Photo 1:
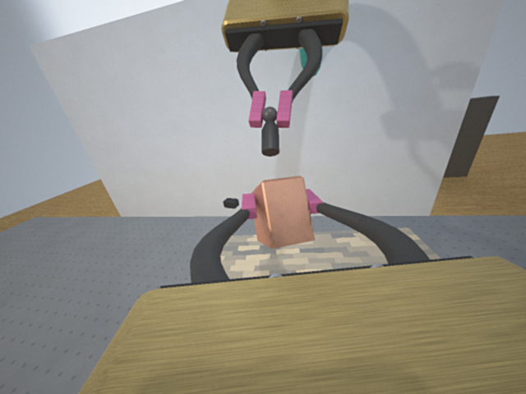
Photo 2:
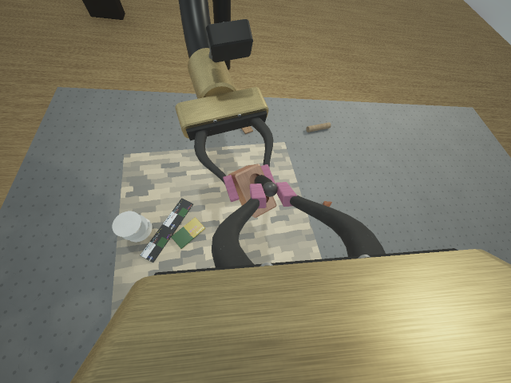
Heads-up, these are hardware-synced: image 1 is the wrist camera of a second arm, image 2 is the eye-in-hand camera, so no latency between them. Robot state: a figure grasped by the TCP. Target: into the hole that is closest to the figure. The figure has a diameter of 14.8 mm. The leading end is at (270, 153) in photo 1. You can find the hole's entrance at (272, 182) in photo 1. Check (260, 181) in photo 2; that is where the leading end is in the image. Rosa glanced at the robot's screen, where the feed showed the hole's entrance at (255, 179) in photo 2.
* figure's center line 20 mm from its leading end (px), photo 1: (270, 130)
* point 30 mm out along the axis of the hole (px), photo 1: (266, 146)
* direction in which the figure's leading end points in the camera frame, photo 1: [0.01, 0.98, -0.19]
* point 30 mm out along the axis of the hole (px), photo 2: (264, 180)
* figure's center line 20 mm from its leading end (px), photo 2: (265, 185)
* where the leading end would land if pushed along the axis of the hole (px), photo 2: (253, 180)
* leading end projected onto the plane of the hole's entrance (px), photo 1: (275, 181)
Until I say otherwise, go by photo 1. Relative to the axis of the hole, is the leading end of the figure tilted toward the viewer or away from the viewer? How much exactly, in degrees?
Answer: 8° toward
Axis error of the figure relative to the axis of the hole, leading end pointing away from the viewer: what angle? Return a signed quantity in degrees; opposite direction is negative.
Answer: -8
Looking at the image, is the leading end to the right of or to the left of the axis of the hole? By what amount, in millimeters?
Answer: 2.2 mm right
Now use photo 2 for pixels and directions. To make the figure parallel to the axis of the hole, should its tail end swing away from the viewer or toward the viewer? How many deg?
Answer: 6° away
